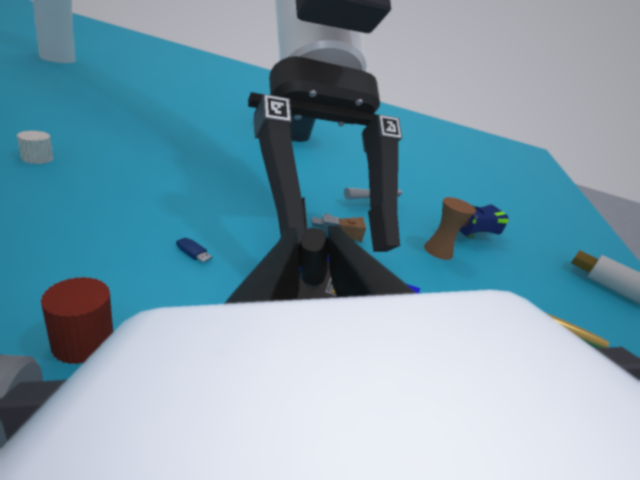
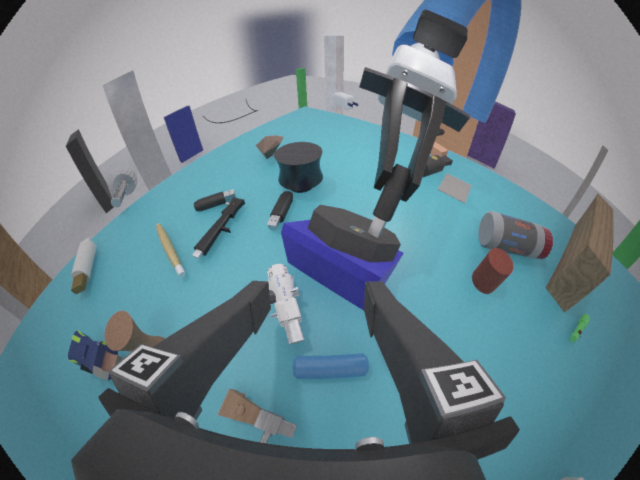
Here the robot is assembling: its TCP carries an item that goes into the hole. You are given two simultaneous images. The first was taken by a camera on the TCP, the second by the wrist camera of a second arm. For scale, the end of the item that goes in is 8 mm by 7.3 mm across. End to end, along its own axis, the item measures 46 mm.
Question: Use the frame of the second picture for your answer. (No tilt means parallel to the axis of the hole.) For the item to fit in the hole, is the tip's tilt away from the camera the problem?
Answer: Yes
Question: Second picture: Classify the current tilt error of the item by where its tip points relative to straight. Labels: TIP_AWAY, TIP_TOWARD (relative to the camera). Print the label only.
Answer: TIP_AWAY
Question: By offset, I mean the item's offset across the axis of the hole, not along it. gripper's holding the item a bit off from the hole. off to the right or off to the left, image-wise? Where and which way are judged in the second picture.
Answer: to the right
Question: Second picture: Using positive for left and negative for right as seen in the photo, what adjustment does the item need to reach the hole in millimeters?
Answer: +11.3 mm
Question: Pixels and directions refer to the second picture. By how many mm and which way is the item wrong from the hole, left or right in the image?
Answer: 11.3 mm right
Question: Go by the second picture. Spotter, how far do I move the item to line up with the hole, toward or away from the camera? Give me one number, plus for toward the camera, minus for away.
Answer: -0.9 mm
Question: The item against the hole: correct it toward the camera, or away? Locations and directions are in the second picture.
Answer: away
